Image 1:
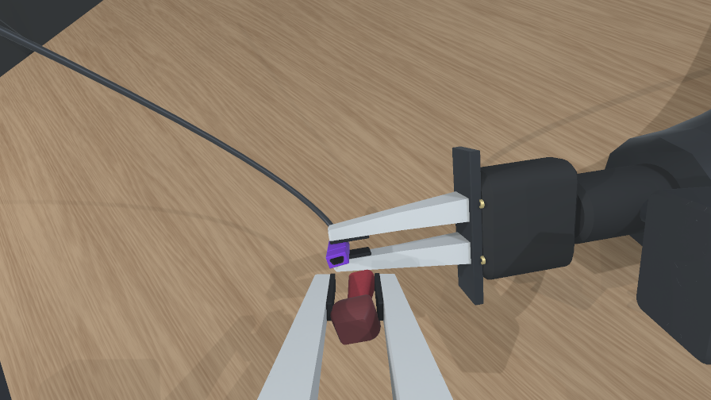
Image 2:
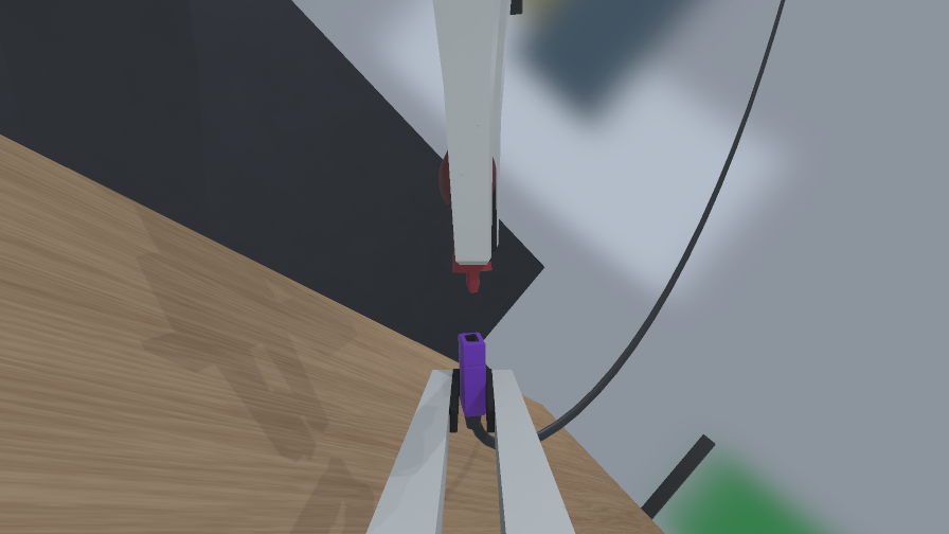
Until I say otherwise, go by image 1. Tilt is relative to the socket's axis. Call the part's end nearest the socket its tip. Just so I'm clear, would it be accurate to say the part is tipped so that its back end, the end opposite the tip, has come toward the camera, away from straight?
No

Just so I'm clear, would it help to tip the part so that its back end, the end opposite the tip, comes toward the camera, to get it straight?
Yes

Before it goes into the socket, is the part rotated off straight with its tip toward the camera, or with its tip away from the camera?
It's rotated with its tip toward the camera.

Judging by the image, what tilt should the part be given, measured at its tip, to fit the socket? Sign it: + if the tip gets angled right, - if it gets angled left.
-7°

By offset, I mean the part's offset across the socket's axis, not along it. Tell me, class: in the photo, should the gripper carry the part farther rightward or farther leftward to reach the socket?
It should carry it farther leftward.

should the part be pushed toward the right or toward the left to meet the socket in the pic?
toward the left

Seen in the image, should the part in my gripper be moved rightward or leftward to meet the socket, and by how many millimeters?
Leftward, 13 mm

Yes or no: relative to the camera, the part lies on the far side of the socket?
No

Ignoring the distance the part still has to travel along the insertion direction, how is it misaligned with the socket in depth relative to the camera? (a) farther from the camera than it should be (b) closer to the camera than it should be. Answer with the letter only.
b
